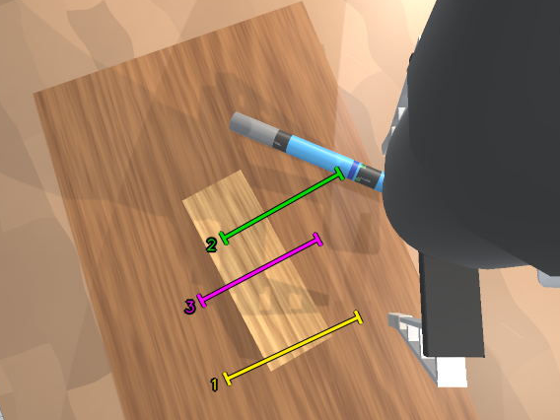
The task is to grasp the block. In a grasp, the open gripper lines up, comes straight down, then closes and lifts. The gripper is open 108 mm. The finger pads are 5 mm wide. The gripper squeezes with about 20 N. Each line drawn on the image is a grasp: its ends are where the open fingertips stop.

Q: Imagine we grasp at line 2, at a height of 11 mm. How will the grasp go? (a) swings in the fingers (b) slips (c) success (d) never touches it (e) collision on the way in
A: e
